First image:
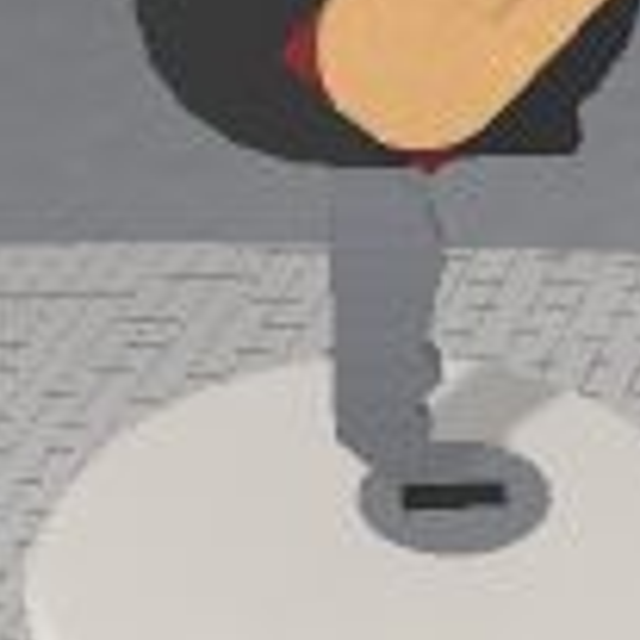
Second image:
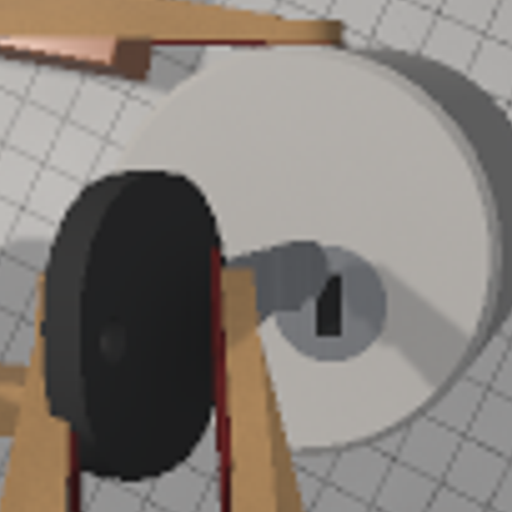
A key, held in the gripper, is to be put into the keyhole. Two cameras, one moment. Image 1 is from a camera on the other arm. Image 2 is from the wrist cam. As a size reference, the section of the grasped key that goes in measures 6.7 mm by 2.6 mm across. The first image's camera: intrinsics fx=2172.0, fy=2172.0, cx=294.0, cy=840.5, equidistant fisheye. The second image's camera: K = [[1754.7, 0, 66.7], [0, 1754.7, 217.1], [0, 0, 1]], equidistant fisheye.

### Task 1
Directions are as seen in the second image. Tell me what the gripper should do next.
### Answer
Tilt the key's rear end 11° right, pivoting on its tip. Move the key 0.001 m right and 0.004 m down in the image. Then slide it straight in.
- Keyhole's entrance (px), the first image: (454, 496)
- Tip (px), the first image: (387, 455)
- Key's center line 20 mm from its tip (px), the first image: (388, 214)
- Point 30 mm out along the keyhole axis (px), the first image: (447, 77)
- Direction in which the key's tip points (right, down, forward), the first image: [0.03, 0.55, 0.83]
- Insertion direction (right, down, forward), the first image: [0.06, 0.70, 0.71]
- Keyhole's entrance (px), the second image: (329, 304)
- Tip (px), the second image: (317, 269)
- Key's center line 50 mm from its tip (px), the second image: (68, 347)
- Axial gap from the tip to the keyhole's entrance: 0.004 m
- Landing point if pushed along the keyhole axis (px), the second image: (325, 265)
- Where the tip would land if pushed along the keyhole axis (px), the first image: (389, 504)
